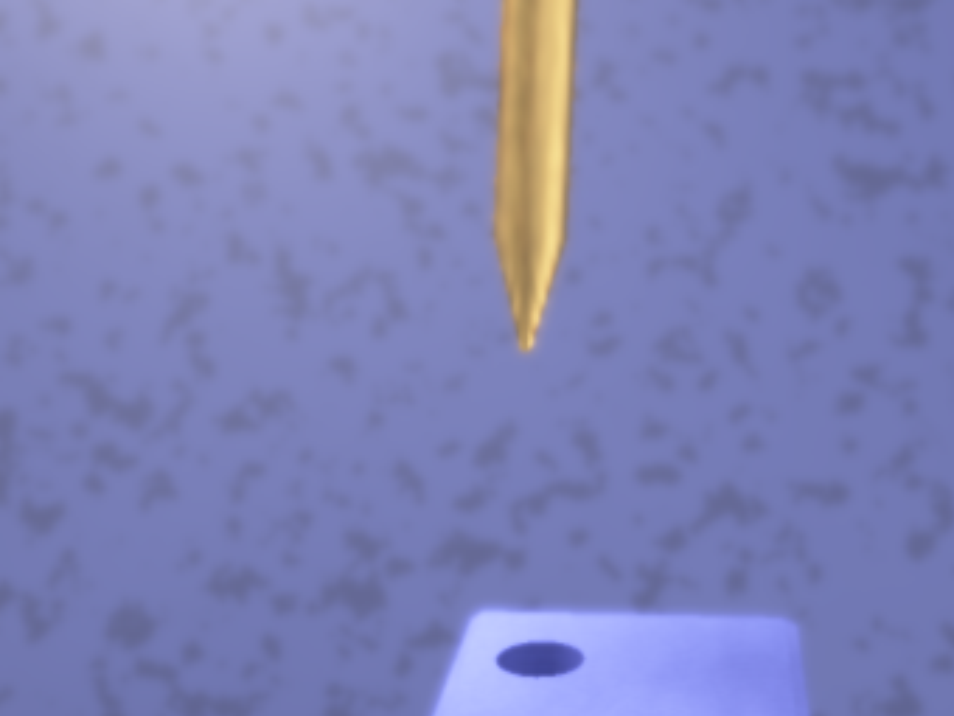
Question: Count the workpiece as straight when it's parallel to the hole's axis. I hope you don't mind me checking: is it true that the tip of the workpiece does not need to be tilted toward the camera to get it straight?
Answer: Yes
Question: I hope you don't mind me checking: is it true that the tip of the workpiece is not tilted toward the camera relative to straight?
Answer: No
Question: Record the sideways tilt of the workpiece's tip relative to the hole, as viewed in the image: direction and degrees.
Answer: Left, 4°
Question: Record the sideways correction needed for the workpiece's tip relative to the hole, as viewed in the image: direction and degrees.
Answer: Right, 4°
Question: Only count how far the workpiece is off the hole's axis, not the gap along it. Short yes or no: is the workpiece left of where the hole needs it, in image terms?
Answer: Yes
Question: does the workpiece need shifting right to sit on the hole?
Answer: yes
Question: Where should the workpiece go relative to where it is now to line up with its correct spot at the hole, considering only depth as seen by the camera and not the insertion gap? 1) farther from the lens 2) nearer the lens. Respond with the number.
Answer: 2
